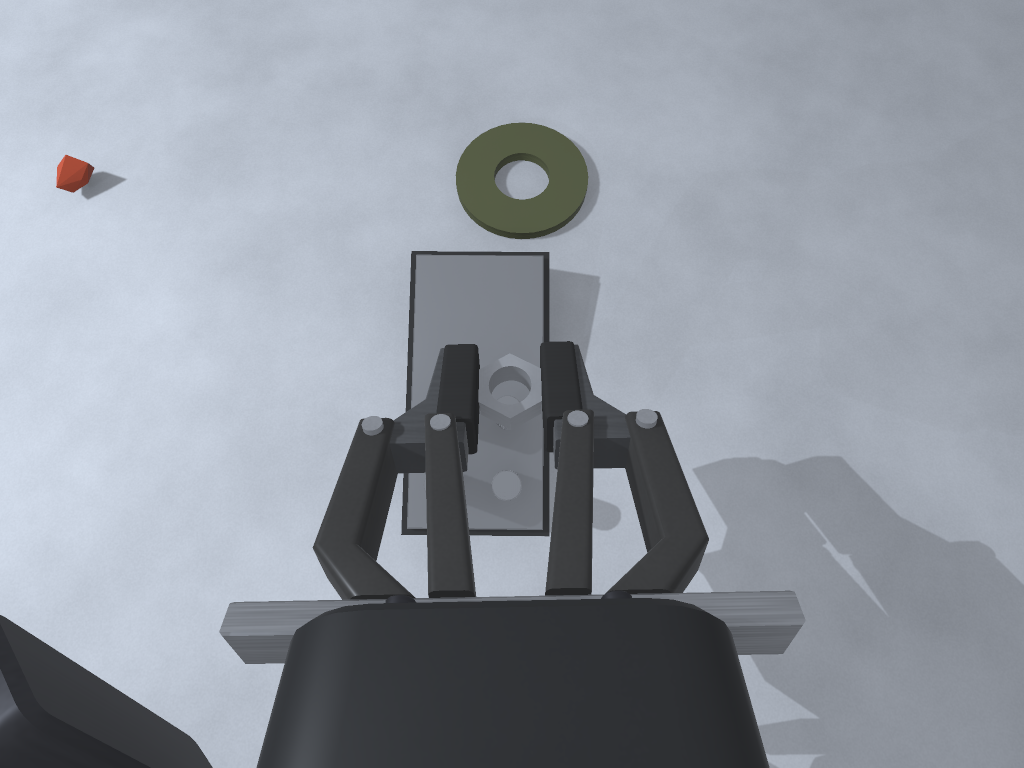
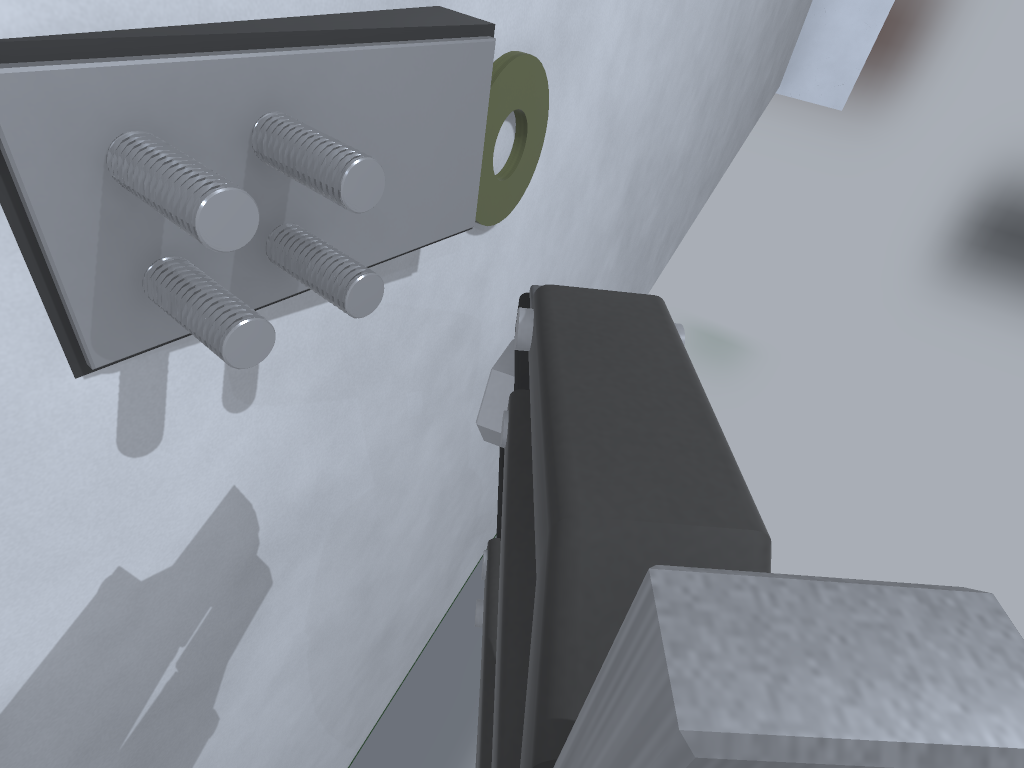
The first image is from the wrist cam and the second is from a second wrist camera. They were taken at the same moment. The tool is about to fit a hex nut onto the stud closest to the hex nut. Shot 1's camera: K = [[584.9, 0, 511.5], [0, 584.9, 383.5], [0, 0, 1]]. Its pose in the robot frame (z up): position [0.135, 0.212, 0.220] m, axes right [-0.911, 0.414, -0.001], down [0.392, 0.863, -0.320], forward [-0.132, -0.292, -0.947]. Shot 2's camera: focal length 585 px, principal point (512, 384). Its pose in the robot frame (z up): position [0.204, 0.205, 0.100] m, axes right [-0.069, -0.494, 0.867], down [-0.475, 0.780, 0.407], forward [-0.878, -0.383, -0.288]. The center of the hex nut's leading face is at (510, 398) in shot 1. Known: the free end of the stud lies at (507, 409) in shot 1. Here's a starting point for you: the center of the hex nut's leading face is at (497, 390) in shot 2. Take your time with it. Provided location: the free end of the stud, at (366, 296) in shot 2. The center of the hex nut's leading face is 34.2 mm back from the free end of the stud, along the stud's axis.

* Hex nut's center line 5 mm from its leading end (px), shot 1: (510, 390)
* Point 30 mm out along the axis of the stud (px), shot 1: (506, 398)
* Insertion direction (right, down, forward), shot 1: [0.00, 0.15, 0.99]
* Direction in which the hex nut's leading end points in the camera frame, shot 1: [0.03, 0.44, 0.90]
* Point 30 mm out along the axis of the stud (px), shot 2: (481, 371)
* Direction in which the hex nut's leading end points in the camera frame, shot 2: [-0.92, -0.32, 0.21]
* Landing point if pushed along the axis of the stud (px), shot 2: (364, 303)
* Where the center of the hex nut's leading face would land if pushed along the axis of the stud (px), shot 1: (511, 411)
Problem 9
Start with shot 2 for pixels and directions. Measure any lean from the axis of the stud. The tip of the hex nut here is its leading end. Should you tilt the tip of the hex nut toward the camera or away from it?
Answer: away
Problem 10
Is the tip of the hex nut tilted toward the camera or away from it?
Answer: toward
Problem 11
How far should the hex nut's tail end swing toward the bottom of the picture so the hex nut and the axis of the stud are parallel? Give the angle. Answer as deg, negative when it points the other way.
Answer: 13
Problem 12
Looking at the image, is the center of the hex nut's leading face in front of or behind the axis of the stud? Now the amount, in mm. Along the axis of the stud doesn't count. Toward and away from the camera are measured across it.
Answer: Behind, 0.6 mm
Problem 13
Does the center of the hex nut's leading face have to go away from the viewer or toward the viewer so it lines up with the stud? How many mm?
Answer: Toward, 0.6 mm
